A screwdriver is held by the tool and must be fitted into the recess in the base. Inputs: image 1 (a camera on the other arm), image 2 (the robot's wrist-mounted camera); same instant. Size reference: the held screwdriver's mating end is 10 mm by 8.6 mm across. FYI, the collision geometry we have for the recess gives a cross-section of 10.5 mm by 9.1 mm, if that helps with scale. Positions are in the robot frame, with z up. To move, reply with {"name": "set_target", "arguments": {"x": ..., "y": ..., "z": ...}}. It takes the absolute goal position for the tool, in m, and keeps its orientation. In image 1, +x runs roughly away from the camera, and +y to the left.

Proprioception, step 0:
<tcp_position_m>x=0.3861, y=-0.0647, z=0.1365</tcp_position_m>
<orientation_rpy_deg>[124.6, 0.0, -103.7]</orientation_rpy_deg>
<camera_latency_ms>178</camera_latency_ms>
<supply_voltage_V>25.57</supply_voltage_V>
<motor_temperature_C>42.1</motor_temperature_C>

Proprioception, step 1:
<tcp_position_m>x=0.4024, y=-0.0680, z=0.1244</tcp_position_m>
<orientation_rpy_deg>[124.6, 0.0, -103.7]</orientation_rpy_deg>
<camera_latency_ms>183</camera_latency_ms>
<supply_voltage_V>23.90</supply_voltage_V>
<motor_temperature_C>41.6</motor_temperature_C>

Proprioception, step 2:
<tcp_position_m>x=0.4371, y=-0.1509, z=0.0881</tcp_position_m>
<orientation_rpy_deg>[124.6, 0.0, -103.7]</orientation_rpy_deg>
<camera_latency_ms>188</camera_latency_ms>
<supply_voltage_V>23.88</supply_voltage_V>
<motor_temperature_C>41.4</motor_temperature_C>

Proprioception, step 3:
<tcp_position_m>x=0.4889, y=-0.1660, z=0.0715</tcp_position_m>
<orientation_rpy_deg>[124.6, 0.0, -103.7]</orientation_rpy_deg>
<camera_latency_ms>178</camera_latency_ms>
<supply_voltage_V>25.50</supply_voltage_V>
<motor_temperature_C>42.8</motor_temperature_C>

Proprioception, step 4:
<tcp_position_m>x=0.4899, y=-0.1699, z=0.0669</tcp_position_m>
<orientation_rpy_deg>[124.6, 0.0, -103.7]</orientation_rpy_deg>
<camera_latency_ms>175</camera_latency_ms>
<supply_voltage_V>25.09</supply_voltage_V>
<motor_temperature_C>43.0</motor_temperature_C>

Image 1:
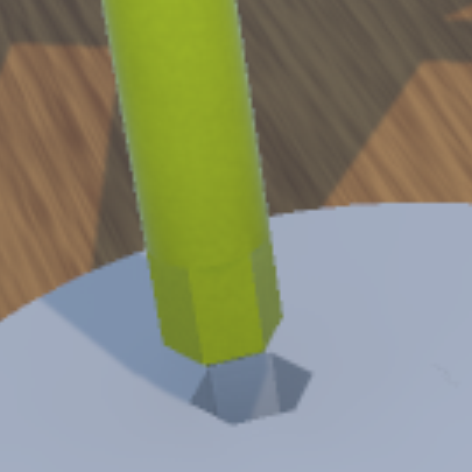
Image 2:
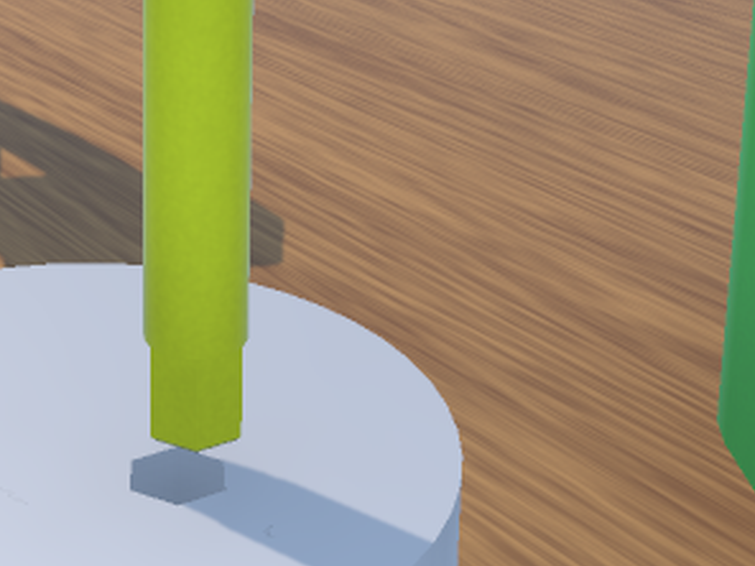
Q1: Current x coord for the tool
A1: 0.4899 m
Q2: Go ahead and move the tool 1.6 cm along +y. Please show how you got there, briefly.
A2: Now at x=0.4899, y=-0.1699, z=0.0669
Move by x=0.0000, y=0.0160, z=0.0000
x: 0.4899 + 0.0000 = 0.4899
y: -0.1699 + 0.0160 = -0.1539
z: 0.0669 + 0.0000 = 0.0669
Final answer: {"name": "set_target", "arguments": {"x": 0.4899, "y": -0.1539, "z": 0.0669}}
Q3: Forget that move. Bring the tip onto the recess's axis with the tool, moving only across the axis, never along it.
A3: {"name": "set_target", "arguments": {"x": 0.4895, "y": -0.1715, "z": 0.0669}}
